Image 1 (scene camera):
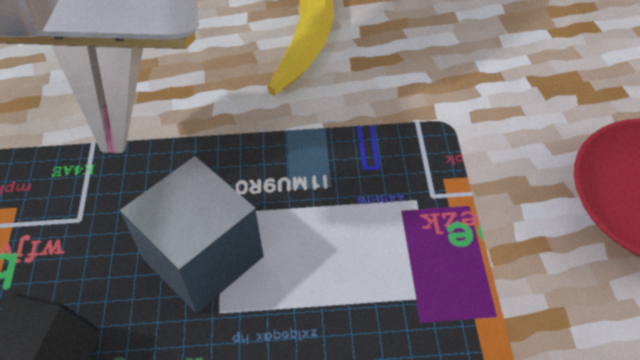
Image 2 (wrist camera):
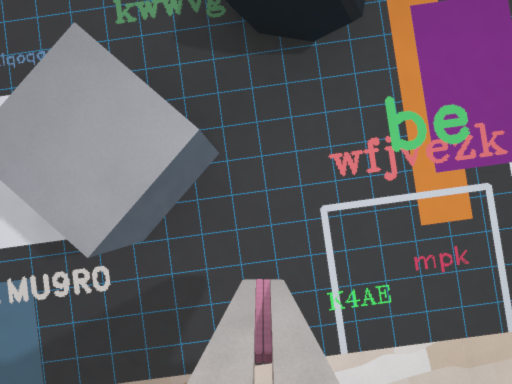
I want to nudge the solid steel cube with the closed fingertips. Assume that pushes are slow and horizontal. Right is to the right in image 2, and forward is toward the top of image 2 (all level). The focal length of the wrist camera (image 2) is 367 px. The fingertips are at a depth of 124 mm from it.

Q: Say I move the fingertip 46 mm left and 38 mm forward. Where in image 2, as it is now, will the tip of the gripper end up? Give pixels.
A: (129, 171)

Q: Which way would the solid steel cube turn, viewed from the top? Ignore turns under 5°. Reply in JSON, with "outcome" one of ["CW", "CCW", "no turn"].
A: {"outcome": "no turn"}
